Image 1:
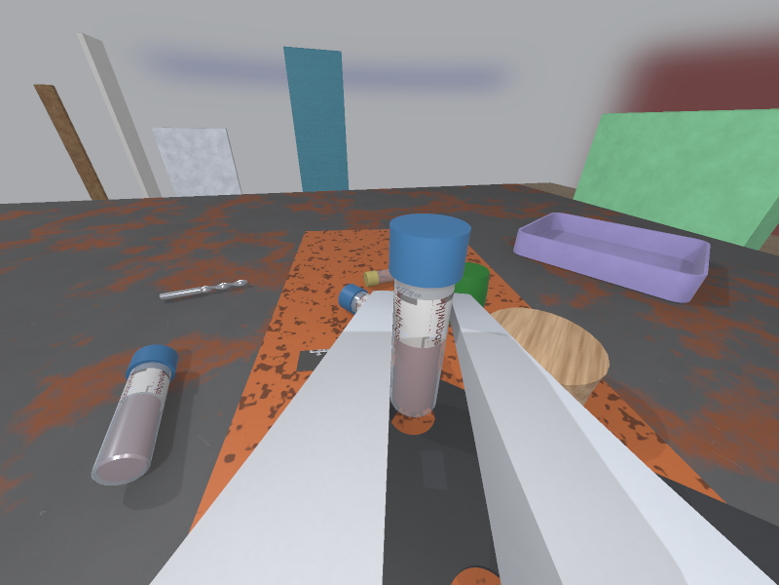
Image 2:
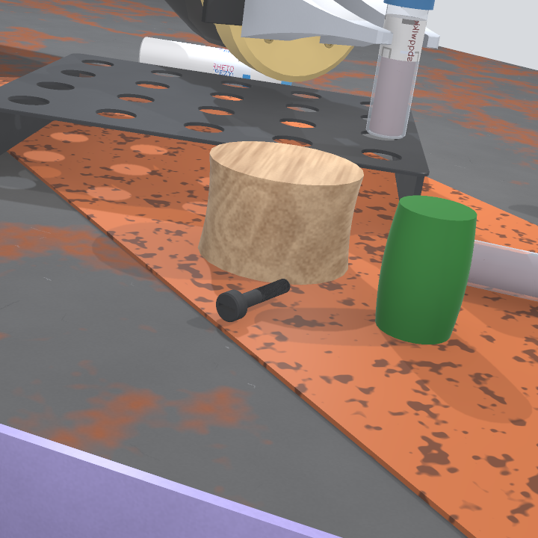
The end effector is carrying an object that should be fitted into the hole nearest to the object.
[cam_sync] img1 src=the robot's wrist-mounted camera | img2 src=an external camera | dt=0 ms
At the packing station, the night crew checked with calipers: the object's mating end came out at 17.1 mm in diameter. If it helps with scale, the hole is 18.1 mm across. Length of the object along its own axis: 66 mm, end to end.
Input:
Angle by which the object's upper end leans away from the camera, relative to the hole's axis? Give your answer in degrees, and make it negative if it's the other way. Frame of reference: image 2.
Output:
0
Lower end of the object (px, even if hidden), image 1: (413, 398)
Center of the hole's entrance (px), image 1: (411, 413)
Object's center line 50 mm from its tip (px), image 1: (424, 281)
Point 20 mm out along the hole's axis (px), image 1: (415, 377)
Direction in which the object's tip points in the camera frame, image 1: [-0.02, 0.86, 0.51]
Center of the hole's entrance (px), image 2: (381, 154)
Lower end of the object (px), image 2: (385, 134)
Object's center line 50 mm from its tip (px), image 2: (406, 15)
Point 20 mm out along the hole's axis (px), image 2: (390, 109)
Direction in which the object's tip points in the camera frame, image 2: [-0.13, 0.92, 0.36]
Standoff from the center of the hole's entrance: 9.0 mm
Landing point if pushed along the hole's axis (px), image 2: (381, 154)
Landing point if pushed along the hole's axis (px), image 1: (411, 413)
